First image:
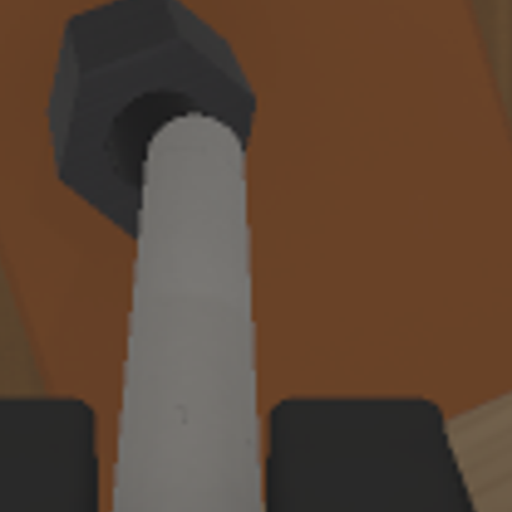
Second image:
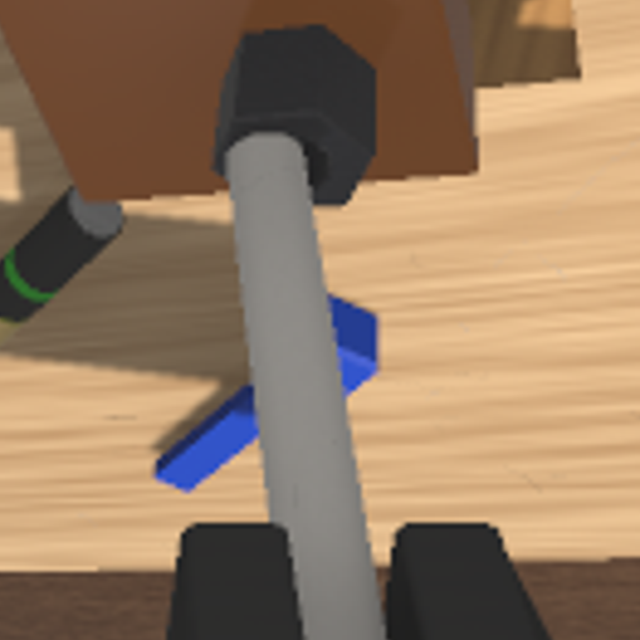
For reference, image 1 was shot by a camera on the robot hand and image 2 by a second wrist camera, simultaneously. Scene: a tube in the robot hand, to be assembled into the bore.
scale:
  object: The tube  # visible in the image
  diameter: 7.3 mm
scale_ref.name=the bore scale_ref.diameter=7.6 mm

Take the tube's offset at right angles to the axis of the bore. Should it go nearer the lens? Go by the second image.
No

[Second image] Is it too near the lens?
Yes
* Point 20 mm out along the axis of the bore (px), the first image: [207, 288]
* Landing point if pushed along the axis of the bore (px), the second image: [265, 151]
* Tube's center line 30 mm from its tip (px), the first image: [189, 421]
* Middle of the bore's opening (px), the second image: [291, 165]
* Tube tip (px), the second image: [264, 158]

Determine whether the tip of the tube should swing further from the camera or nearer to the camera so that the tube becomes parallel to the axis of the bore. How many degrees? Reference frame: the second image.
Further, 1.0°
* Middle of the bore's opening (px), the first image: [159, 141]

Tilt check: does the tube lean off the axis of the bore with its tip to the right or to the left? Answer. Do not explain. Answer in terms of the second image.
Left

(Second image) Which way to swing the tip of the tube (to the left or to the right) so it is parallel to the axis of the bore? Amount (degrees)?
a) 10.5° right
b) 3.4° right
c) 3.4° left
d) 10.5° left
a
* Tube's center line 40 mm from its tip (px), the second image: [326, 580]
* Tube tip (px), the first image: [195, 163]
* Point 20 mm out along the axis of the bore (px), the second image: [277, 344]
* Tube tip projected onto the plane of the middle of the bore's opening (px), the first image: [193, 158]

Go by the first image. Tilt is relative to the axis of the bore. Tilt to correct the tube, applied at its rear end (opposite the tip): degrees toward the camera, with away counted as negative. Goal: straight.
-4.0°
